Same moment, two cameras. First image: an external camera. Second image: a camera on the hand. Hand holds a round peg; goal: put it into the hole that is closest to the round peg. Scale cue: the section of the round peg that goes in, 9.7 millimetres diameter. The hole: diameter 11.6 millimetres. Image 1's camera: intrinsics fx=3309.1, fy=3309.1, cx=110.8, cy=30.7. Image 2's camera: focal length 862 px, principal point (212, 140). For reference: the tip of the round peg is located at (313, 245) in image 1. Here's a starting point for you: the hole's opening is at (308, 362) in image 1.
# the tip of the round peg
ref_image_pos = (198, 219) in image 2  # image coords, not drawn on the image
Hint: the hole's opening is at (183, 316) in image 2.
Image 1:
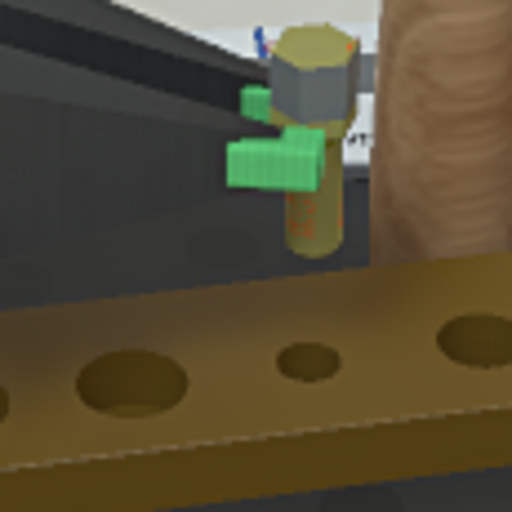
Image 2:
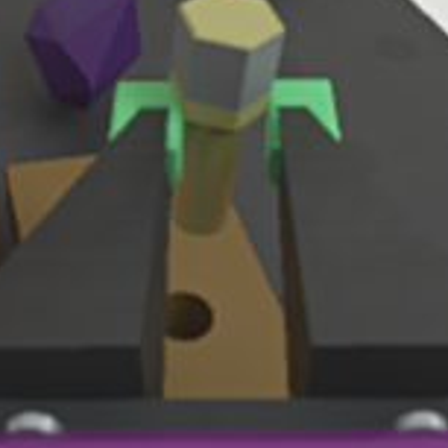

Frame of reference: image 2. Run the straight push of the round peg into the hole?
Yes. It's lined up and straight, so guide it straight in.
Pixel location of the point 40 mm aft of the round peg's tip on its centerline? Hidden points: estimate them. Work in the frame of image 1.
(315, 46)
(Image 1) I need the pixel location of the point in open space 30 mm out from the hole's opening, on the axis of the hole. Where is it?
(309, 220)
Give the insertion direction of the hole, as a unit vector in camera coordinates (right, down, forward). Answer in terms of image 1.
[0.02, 0.85, 0.52]
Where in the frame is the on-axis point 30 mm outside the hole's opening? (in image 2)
(201, 201)
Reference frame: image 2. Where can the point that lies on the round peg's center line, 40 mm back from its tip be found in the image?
(231, 17)
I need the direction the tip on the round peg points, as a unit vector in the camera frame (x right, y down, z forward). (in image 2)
[-0.12, 0.76, 0.64]
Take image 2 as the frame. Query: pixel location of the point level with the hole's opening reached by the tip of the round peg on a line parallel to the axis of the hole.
(183, 313)
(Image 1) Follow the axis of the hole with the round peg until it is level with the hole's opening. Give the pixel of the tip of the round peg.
(312, 362)
